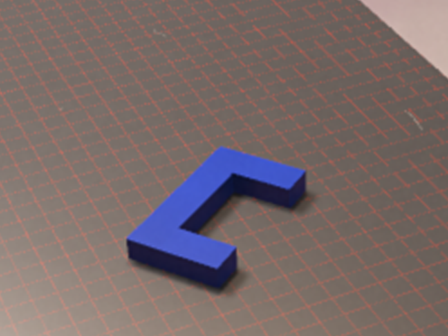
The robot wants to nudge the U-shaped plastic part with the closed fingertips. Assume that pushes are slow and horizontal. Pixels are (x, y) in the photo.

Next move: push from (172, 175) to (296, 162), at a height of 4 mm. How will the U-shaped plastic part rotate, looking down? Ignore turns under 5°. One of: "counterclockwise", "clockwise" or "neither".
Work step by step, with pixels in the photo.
In the photo, it goes mostly right.
The center of mass is at (209, 210). Projected to the push's height, it's at (210, 214).
The push's line passes above the center of mass.
Pushing right, above the center of mass, turns it clockwise.
Answer: clockwise
